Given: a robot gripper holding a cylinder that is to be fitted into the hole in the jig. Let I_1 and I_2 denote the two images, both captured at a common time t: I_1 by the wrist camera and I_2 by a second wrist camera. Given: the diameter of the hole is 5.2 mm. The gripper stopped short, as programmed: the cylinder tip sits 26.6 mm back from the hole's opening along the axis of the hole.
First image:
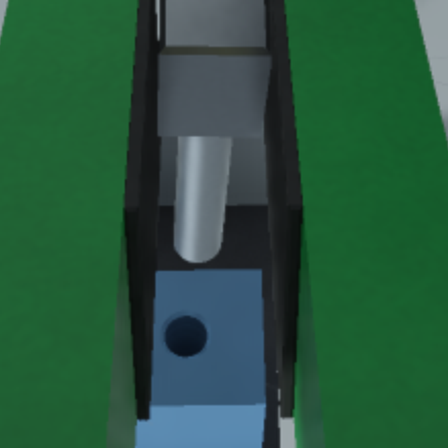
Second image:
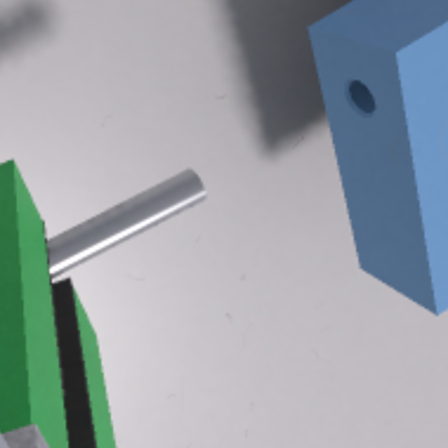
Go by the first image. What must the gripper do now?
Tilt the cylinder's rear end 3° to the left and 3° toward the viewer, pivoting on its tip. Move the cylinder 0.18 cm to the left. Then push it straight in.

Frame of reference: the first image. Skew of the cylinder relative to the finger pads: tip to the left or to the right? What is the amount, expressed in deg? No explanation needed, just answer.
left, 3°
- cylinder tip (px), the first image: (197, 240)
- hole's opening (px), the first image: (185, 334)
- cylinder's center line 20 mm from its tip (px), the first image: (205, 138)
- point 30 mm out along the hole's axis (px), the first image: (179, 226)
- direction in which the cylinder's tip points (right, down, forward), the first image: [-0.06, 0.61, 0.79]
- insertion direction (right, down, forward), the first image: [-0.01, 0.57, 0.82]
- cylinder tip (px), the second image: (196, 184)
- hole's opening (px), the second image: (359, 98)
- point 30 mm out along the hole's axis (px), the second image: (178, 207)
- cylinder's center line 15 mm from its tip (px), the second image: (98, 234)
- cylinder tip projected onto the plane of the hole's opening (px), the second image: (357, 87)
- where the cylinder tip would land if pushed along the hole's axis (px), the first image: (200, 334)

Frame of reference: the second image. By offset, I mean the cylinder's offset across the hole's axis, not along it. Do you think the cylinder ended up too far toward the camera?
Yes
